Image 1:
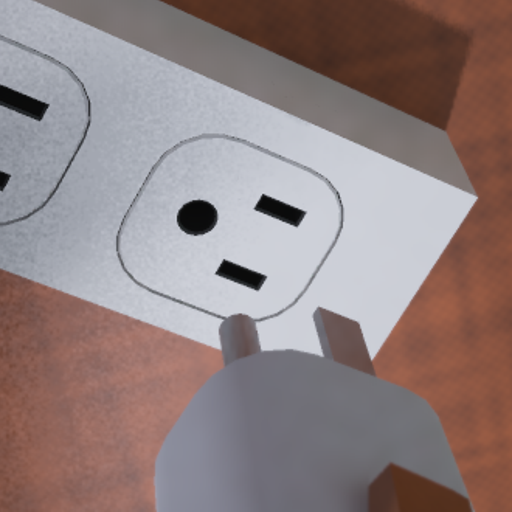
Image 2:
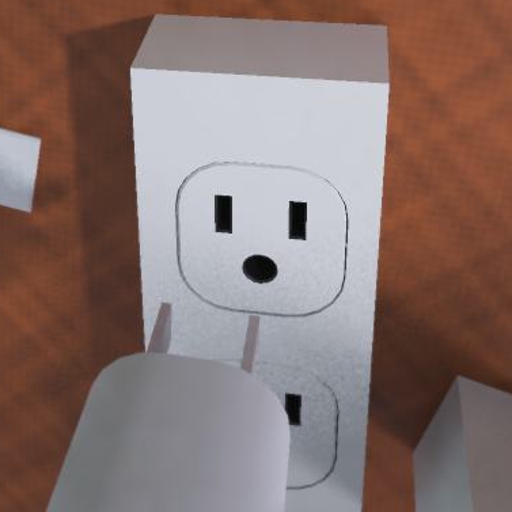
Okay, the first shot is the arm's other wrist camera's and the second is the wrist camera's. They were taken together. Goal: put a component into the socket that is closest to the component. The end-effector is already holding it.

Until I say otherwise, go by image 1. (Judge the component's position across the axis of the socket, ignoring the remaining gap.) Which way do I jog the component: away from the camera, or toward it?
away
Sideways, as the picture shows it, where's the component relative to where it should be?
Too far right
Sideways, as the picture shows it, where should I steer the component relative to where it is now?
Further left
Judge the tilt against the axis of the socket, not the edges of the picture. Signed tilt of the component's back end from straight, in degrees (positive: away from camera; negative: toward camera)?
+2°
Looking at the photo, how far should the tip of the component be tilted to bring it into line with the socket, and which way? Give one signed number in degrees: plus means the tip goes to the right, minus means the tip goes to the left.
3°
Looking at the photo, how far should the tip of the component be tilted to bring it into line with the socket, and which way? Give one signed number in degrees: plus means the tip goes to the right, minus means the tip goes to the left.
3°
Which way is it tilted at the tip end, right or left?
left
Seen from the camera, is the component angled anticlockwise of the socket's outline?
No
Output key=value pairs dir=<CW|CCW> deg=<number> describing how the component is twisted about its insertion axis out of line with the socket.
dir=CW deg=2
